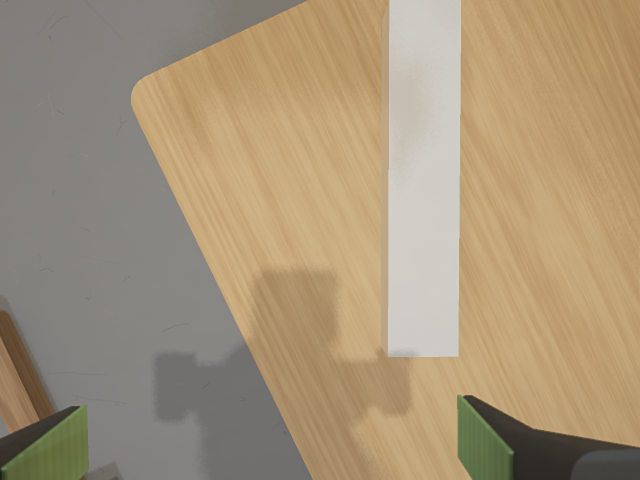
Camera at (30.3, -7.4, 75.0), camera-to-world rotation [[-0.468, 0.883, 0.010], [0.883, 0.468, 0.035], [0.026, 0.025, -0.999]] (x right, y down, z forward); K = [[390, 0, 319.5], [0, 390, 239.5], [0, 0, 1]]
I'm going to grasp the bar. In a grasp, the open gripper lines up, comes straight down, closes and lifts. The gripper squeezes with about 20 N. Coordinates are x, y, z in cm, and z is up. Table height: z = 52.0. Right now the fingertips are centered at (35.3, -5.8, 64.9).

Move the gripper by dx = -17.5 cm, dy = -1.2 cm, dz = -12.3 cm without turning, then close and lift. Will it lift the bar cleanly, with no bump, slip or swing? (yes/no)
yes

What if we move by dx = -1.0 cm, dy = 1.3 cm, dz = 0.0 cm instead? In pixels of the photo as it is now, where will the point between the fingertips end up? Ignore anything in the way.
(335, 420)

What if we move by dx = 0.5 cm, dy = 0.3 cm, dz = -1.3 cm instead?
(281, 427)

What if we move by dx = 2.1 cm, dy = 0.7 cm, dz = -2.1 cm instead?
(270, 466)
